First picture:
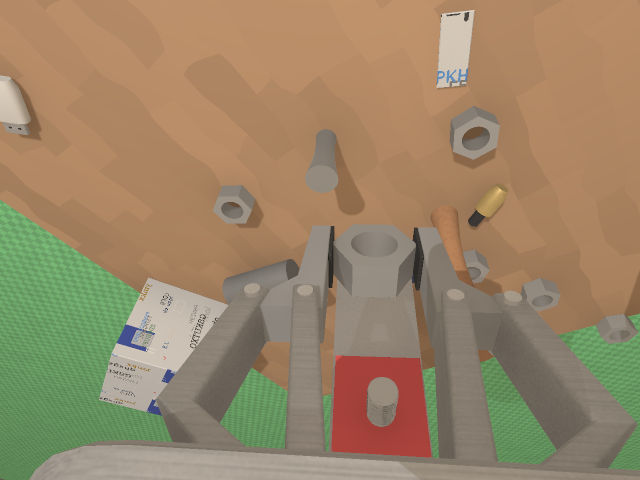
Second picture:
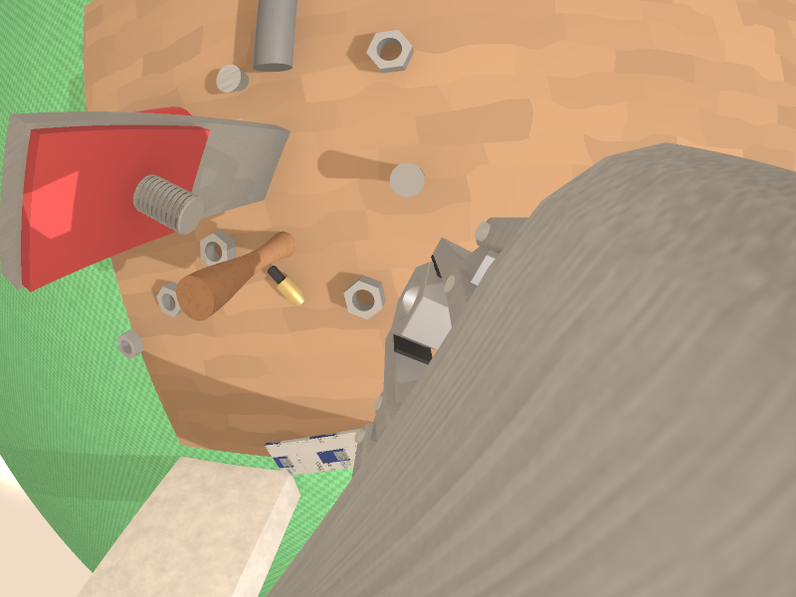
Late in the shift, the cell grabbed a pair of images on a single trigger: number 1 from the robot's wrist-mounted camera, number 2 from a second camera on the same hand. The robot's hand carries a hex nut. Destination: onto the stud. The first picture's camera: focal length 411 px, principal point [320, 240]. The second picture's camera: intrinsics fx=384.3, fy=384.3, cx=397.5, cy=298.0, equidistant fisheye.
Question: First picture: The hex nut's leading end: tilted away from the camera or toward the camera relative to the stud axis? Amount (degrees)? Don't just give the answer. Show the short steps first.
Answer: If it were straight, the hex nut would be seen about 42° from end-on
It's seen about 52° from end-on
Its rear end leans 52 - 42 = 10° away from the camera, so its leading end points toward the camera
Answer: 10 deg toward

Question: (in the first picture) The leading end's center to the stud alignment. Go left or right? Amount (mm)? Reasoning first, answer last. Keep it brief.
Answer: Leading end at [372, 274], stud at [383, 390]
Gap along the axis ≈ 85.1 mm
Pushed straight on, it lands at [367, 385]
Its miss has a component of 16.2 px left
Scale that way ≈ 2.0 px/mm
Offset = 16.2 / 2.0 = 8.1 mm
Answer: 8.1 mm right
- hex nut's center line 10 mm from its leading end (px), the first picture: [373, 252]
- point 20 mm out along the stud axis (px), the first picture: [385, 370]
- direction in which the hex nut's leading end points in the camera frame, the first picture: [0.03, 0.83, 0.55]
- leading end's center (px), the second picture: [409, 298]
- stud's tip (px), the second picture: [192, 216]
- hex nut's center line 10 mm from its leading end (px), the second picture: [434, 309]
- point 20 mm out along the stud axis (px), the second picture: [234, 237]
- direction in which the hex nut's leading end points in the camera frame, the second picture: [-0.90, -0.39, -0.22]
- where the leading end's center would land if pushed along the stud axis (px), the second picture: [201, 196]

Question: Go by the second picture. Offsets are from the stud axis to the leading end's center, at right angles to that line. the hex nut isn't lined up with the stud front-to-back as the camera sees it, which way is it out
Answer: forward, toward the camera

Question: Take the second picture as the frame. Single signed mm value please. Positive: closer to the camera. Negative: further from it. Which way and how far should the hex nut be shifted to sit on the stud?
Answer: -0.9

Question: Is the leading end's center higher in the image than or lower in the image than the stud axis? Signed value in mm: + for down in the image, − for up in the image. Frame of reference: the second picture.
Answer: -8.2

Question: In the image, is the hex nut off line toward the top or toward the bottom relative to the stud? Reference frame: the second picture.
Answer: Toward the top
